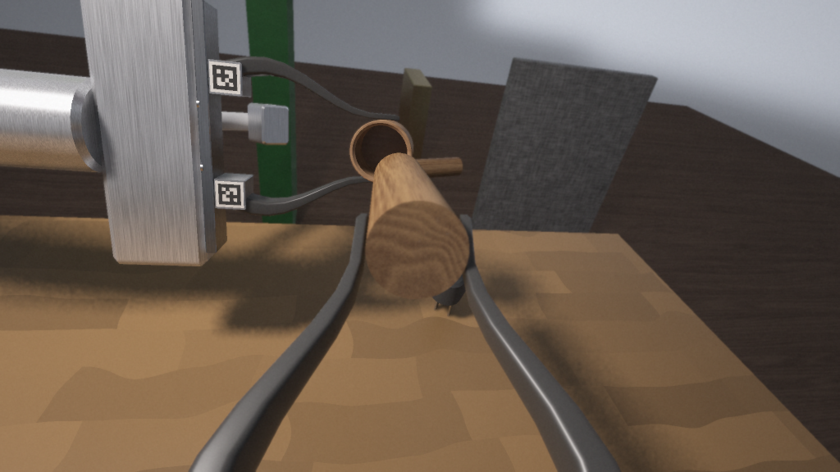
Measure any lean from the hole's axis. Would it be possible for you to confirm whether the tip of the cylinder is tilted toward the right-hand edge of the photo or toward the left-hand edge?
It is tilted toward the left-hand edge.
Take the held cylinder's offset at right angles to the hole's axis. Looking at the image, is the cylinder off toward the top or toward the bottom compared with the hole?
It's off toward the bottom of the image.
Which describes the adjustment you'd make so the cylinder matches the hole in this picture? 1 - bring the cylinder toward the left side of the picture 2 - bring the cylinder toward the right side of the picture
1
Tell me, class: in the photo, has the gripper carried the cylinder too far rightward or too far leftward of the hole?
It has carried it too far rightward.
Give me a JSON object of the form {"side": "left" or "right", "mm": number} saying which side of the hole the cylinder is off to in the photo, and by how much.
{"side": "right", "mm": 11.2}
